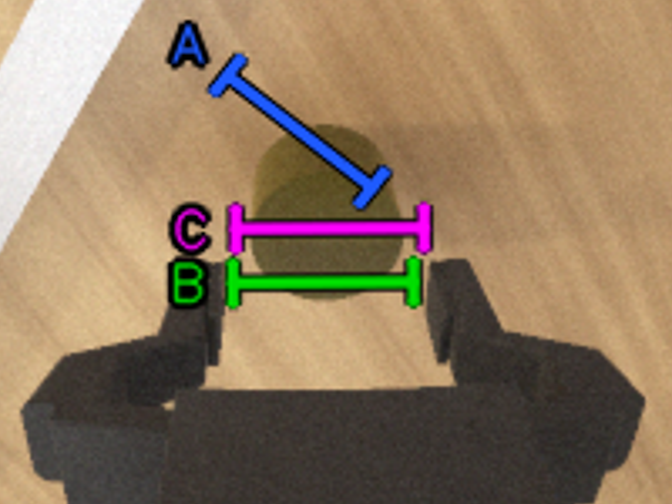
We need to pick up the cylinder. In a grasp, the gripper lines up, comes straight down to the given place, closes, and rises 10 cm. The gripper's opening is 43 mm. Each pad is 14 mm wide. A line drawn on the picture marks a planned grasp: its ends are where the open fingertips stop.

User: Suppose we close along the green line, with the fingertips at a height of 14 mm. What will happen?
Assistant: It slips out as the fingers close.
